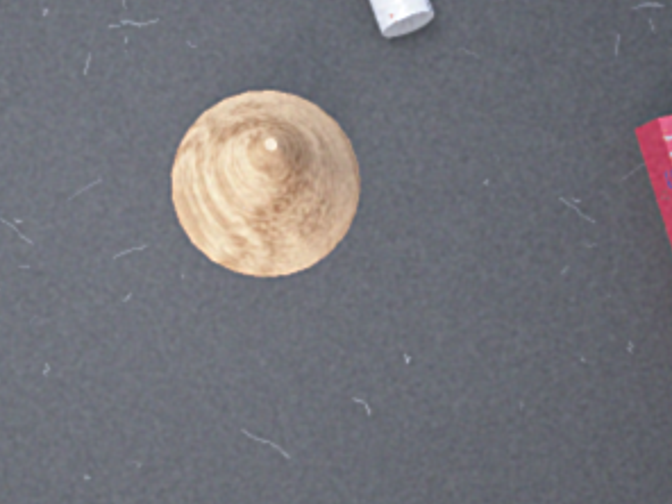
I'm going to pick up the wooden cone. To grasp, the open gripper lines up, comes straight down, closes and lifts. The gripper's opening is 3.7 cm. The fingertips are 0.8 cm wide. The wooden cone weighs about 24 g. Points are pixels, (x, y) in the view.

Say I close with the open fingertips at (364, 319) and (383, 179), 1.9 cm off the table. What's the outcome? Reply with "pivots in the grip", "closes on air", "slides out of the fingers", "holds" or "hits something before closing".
closes on air
